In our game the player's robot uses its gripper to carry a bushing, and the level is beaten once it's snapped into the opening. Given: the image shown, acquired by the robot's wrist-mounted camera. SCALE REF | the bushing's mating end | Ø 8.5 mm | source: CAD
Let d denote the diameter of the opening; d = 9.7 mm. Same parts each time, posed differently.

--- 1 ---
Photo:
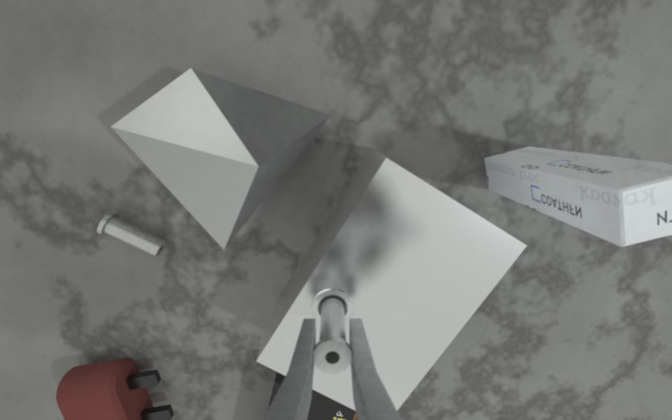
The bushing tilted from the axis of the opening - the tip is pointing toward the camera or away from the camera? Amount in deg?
0°
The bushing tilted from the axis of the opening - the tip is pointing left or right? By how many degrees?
0°
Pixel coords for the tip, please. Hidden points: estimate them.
(332, 308)
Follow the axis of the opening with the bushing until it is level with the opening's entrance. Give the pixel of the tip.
(332, 308)
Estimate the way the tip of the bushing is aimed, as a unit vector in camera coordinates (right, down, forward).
[-0.01, -0.25, 0.97]

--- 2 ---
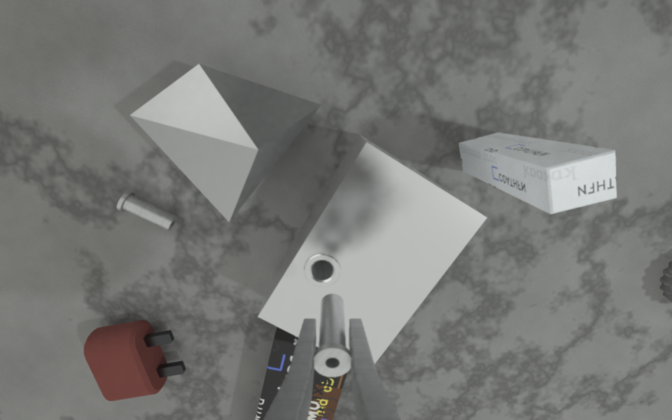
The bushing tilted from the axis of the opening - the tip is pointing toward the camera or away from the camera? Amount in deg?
Toward, 7°
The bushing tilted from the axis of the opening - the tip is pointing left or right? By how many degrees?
Left, 1°
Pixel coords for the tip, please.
(332, 303)
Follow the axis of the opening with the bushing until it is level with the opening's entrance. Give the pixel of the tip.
(332, 272)
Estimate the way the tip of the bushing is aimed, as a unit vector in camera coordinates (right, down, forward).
[-0.01, -0.40, 0.92]

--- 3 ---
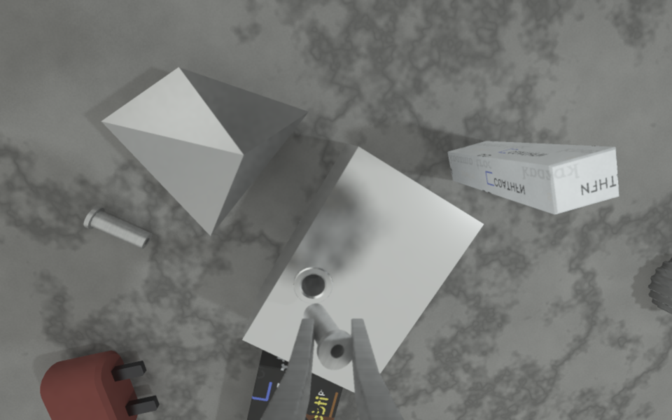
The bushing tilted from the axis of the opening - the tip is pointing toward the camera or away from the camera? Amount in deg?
Away, 6°
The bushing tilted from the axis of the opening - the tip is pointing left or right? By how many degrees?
Left, 13°
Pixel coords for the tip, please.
(314, 314)
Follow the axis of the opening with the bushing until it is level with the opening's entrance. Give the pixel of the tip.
(314, 297)
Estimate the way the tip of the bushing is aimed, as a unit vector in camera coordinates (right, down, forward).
[-0.30, -0.11, 0.95]

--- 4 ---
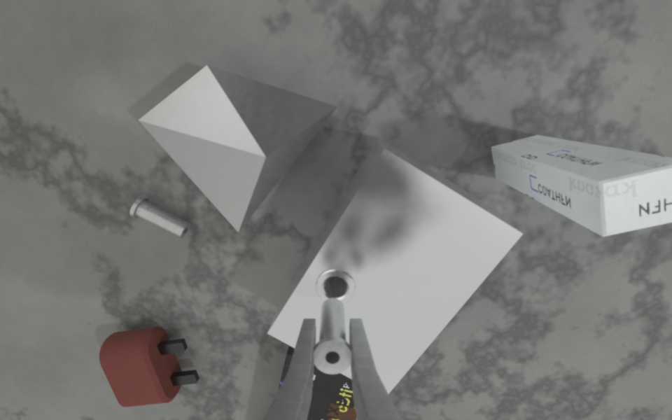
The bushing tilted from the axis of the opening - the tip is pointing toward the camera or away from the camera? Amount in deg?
Away, 3°
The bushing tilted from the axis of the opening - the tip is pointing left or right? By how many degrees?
Left, 4°
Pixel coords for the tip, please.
(332, 308)
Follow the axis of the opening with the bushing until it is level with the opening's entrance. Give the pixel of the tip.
(335, 292)
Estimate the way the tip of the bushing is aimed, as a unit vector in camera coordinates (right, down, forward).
[-0.01, -0.25, 0.97]

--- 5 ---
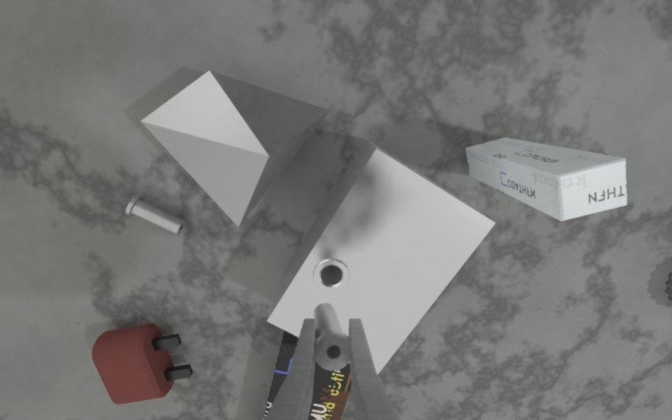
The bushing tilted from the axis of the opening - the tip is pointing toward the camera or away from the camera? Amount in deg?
Away, 10°
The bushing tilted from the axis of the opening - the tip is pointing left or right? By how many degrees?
Left, 7°
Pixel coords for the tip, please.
(324, 314)
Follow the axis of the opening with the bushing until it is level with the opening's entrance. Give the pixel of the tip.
(326, 281)
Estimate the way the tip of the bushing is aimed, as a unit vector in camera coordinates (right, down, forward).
[-0.13, -0.11, 0.99]

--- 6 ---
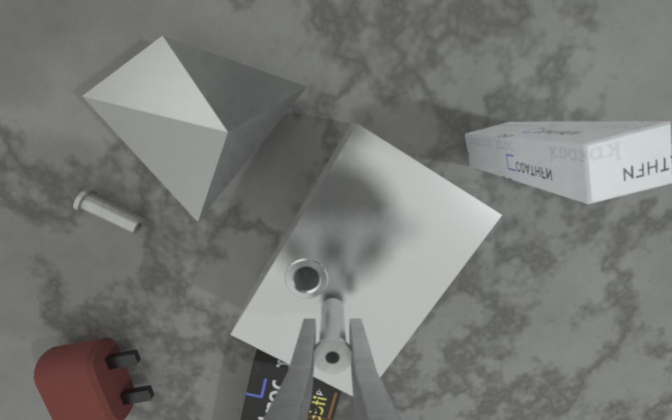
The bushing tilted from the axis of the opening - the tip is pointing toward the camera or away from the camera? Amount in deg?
0°
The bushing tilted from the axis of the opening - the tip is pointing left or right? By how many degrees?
0°
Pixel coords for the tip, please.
(332, 308)
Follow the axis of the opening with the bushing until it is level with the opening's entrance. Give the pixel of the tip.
(332, 306)
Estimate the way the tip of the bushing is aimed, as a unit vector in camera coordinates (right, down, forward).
[-0.01, -0.25, 0.97]

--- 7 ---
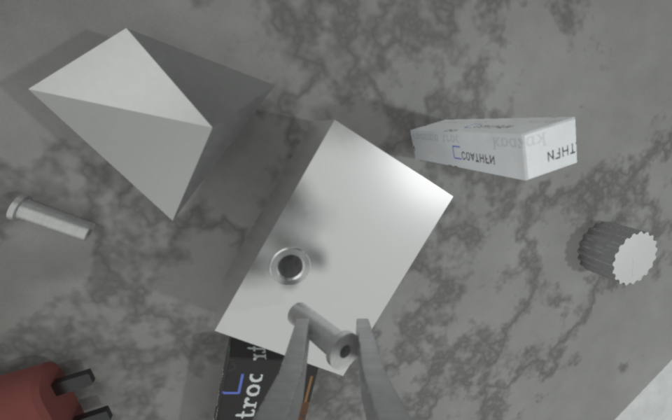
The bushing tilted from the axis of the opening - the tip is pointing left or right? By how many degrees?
Left, 22°
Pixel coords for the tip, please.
(297, 313)
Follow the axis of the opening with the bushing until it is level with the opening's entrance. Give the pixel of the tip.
(293, 296)
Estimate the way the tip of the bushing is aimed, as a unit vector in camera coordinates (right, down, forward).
[-0.61, -0.18, 0.77]
